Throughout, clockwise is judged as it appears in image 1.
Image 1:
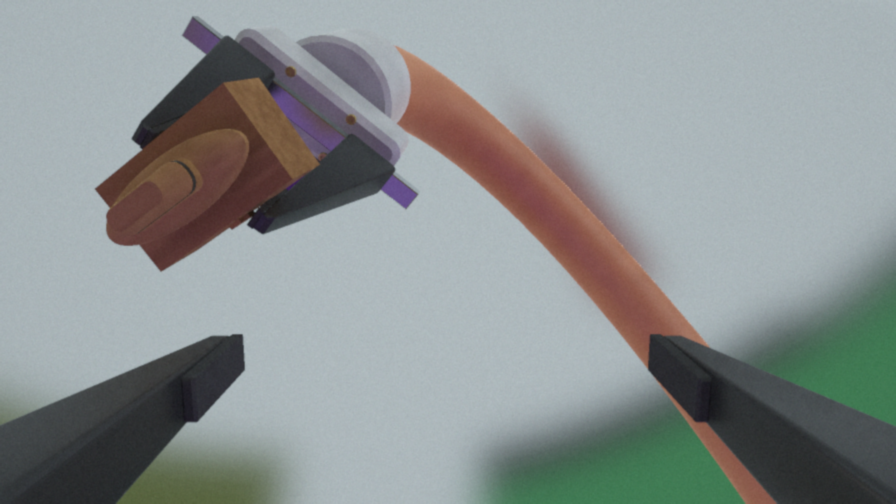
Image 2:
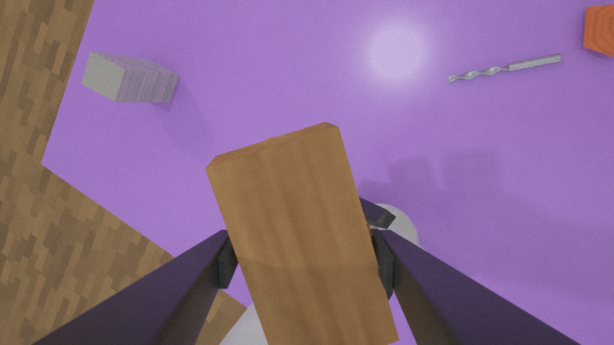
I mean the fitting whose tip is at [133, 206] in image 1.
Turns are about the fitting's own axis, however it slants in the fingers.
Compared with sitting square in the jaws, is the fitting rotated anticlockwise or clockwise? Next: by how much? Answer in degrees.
clockwise, 16.9°
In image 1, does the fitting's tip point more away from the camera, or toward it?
toward
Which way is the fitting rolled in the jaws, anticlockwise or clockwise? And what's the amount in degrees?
clockwise, 16.9°
